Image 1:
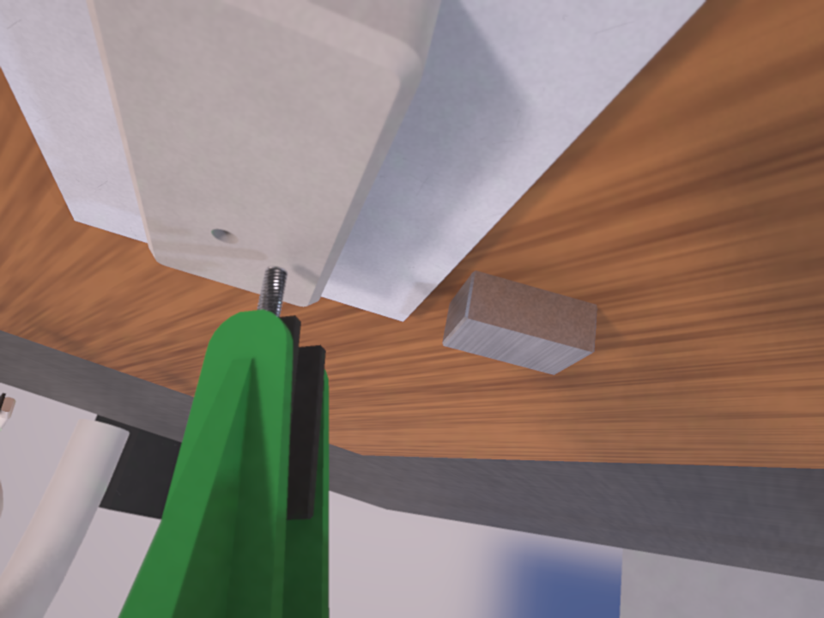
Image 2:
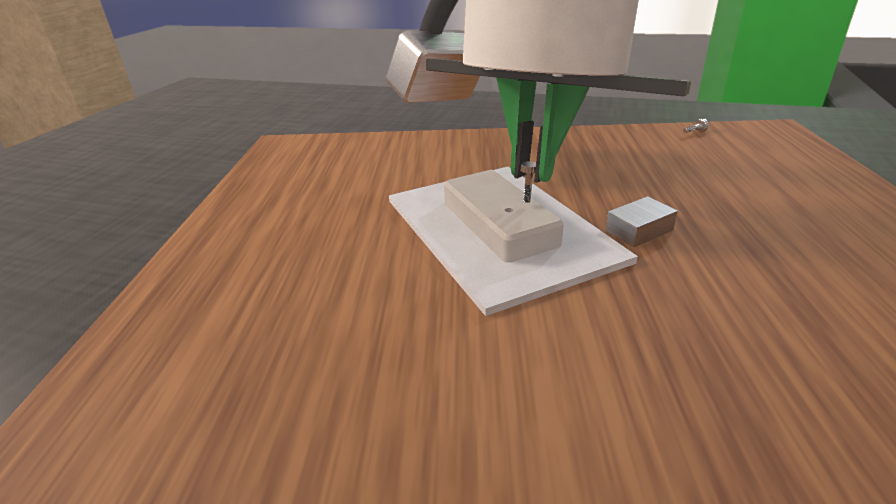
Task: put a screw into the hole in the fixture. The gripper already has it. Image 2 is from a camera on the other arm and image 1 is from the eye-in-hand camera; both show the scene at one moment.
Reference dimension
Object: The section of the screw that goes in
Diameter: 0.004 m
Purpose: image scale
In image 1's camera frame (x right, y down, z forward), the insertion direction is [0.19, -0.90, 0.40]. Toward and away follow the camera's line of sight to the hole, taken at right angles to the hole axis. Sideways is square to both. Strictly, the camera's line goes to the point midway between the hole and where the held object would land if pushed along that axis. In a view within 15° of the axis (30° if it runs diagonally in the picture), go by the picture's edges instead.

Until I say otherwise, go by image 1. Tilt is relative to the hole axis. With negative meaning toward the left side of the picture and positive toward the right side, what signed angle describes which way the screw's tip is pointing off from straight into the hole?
-6°
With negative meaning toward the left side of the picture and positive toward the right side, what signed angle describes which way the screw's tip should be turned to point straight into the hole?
+6°
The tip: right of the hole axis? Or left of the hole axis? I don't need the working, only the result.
Right
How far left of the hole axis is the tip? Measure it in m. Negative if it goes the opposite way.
-0.0099
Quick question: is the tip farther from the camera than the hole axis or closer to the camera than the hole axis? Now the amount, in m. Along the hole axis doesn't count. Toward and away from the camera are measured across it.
0.0002 m farther
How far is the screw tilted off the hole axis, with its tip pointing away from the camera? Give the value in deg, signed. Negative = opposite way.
4
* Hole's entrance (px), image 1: (224, 236)
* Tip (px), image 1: (276, 271)
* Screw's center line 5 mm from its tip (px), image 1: (271, 296)
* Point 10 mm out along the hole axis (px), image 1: (205, 288)
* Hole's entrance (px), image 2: (509, 210)
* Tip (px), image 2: (526, 201)
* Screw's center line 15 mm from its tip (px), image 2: (529, 173)
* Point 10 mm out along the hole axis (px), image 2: (509, 192)
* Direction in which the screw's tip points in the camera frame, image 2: [-0.03, 0.89, 0.45]
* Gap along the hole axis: 0.0028 m
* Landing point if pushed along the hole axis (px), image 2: (526, 206)
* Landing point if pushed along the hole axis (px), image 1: (281, 257)
